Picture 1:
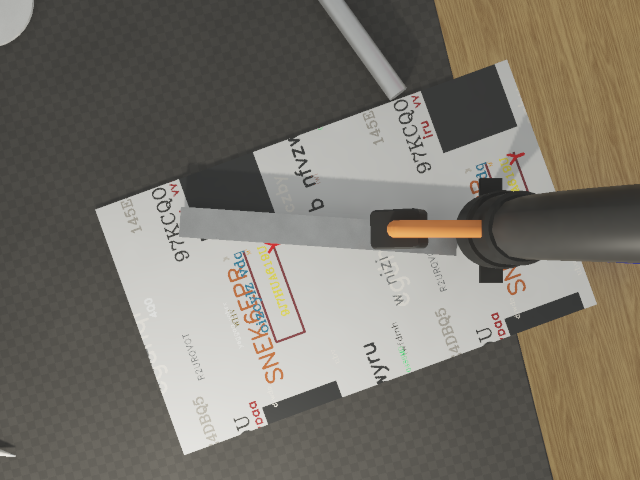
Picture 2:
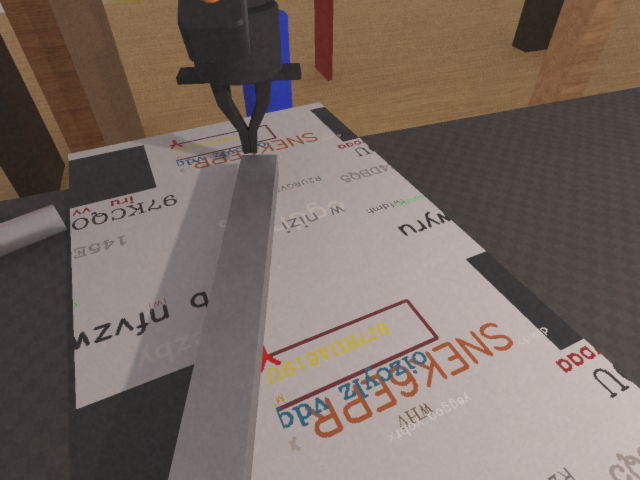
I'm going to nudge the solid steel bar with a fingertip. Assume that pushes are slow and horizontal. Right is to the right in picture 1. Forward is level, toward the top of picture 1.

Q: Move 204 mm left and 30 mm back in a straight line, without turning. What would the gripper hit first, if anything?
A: The solid steel bar
